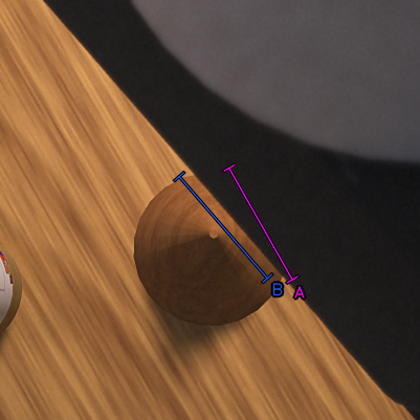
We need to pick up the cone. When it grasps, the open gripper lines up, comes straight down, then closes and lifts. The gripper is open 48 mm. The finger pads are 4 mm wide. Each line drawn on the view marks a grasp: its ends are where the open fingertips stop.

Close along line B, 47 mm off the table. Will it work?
No.
